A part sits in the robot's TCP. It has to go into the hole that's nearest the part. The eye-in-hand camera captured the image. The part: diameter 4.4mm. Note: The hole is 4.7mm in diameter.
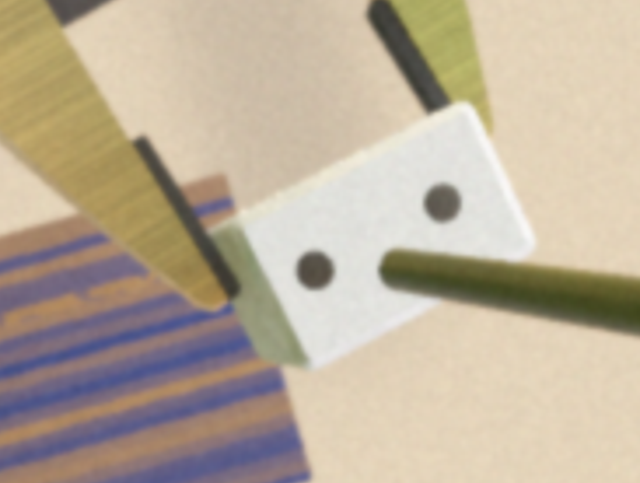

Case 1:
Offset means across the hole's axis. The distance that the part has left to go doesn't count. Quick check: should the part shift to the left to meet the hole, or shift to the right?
It should shift to the left.
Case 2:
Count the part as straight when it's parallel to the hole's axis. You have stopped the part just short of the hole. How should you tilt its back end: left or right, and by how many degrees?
Left, 10°
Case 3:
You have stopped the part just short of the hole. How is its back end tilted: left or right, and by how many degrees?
Right, 10°
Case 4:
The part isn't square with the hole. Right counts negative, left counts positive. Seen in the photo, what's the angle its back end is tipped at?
-10°
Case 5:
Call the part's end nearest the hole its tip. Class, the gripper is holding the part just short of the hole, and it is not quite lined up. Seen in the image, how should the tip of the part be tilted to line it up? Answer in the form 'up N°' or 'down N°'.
down 5°
